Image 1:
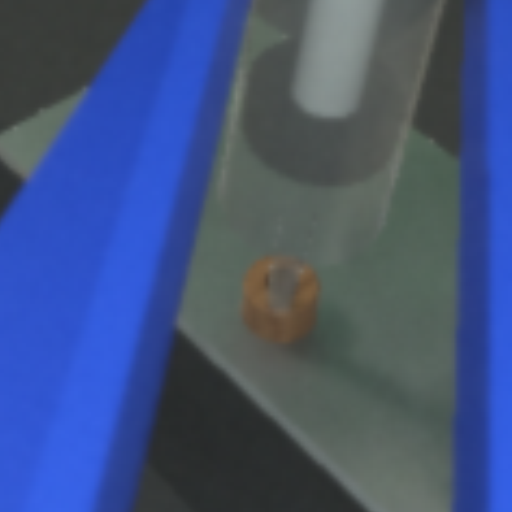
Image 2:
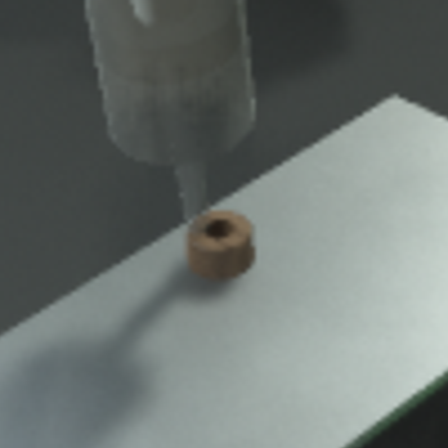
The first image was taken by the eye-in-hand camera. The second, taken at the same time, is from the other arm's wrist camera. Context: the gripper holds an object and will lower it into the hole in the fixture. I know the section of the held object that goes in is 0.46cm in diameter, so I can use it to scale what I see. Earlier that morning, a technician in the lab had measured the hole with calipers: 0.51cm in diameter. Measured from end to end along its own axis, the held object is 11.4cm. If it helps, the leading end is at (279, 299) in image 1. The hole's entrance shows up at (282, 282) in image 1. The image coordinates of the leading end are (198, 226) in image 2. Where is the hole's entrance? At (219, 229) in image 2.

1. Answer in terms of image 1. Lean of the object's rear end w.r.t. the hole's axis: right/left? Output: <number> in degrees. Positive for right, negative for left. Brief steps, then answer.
Leading end at (279, 299)
50 mm back along its center line: (339, 33)
If it were straight, that would be at (310, 13)
The difference has a component of 31.0 px right
At about 8.34 px/mm, that's 31.0 / 8.34 = 3.7 mm
Its rear end leans asin(3.7 / 50) = 4° that way, so its leading end points left
So: +4
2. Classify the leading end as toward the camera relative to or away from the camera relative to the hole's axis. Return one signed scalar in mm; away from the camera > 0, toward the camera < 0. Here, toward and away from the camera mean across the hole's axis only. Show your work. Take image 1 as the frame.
Image 1: leading end at (279, 299), hole at (282, 282)
Image 2: leading end at (198, 226), hole at (219, 229)
Let g be the gap along the axis, d the offset away from image 1's camera, and s the offset to the right in image 1
s ≈ -0.1 mm
In image 1 it looks -2.3 mm out along the axis: 0.67 g + 0.75 d = -2.3
In image 2 it looks -3.3 mm across the axis (right is positive): 0.99 d - 0.11 s = -3.3
Solving: g = 0.3 mm, d = -3.3 mm
So: -3.3
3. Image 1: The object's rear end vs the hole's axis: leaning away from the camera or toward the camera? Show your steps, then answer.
If it were straight, the object would be seen about 41° from end-on
It's seen about 38° from end-on
Its rear end leans 41 - 38 = 3° toward the camera, so its leading end points away from the camera
So: Toward
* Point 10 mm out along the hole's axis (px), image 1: (287, 231)
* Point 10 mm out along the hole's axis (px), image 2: (216, 176)
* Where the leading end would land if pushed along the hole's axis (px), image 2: (198, 228)
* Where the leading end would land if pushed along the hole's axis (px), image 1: (279, 301)
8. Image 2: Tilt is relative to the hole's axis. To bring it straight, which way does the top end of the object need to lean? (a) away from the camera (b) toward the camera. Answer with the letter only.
a
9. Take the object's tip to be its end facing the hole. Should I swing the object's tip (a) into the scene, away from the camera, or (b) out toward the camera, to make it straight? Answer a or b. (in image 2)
b
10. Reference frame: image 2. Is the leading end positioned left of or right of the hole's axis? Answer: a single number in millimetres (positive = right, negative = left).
-3.3
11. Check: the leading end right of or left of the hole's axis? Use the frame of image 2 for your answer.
Left
